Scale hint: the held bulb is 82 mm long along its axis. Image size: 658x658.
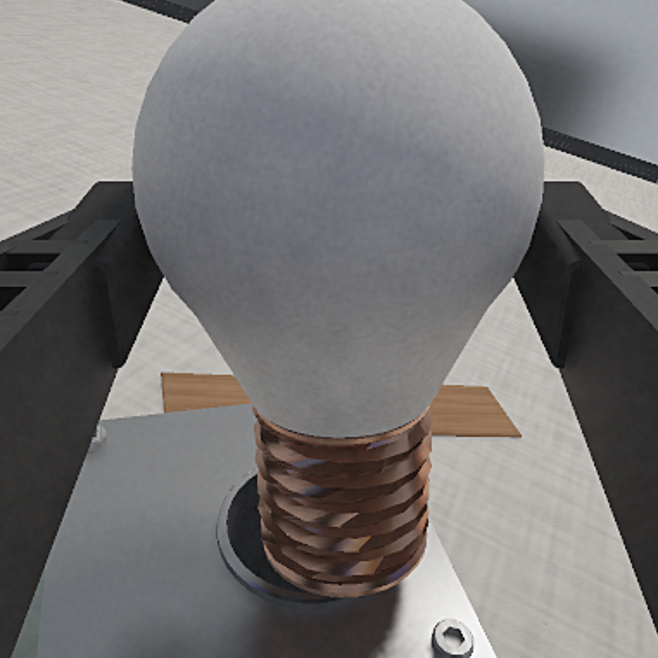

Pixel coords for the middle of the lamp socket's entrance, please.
[309, 519]
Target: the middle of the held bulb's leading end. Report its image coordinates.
[345, 537]
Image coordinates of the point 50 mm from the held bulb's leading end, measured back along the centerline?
[339, 223]
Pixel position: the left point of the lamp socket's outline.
[228, 510]
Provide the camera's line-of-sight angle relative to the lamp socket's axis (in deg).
42°
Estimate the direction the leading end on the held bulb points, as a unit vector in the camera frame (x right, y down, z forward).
[0.02, 0.95, 0.30]
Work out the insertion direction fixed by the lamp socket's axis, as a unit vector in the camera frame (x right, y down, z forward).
[-0.09, 0.89, 0.45]
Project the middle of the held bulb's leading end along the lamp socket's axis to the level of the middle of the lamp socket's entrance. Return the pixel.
[342, 557]
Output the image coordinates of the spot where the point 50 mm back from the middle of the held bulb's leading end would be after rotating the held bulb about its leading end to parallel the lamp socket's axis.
[382, 247]
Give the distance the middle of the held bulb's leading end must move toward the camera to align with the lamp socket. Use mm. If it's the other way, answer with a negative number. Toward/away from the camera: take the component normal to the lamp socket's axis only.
-7
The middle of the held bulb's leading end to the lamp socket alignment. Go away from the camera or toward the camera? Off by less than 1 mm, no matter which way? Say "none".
Away
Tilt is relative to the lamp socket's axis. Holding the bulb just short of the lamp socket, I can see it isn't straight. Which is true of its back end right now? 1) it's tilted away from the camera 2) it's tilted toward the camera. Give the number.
1
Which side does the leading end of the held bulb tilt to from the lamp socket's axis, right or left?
Right
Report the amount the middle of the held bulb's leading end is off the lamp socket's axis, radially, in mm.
9 mm
